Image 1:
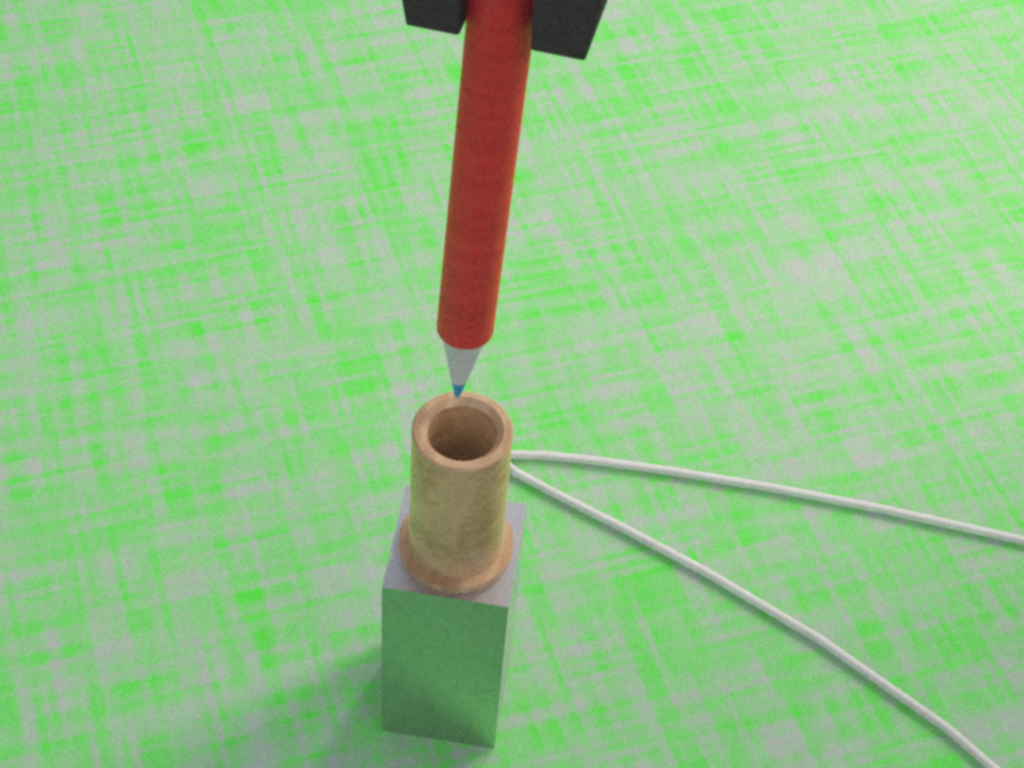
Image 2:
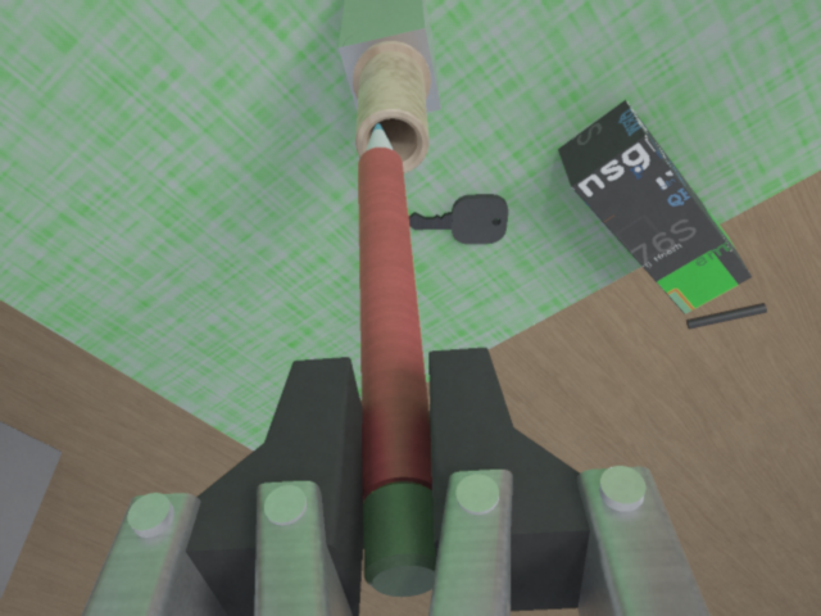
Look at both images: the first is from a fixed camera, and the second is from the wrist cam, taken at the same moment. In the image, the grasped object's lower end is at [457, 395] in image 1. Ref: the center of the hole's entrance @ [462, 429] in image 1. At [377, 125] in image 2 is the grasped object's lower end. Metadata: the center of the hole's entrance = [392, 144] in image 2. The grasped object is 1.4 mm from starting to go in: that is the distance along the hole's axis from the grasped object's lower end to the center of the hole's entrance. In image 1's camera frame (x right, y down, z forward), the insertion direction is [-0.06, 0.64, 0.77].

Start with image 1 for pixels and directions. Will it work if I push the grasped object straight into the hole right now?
Not yet. Swing the grasped object's rear end 2° to the left, pivoting on its leading end. Move the grasped object 1.3 mm to the right and 6.7 mm nearer to the camera. Then push it straight in.
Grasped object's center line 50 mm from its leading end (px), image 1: [479, 202]
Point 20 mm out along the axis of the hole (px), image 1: [466, 357]
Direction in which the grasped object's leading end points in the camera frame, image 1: [-0.10, 0.63, 0.77]
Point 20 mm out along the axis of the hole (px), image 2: [392, 188]
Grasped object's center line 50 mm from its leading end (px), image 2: [385, 253]
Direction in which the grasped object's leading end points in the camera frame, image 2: [-0.06, -0.68, 0.73]
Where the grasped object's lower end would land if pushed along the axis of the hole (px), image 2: [377, 122]
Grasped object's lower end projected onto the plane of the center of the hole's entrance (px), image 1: [456, 400]
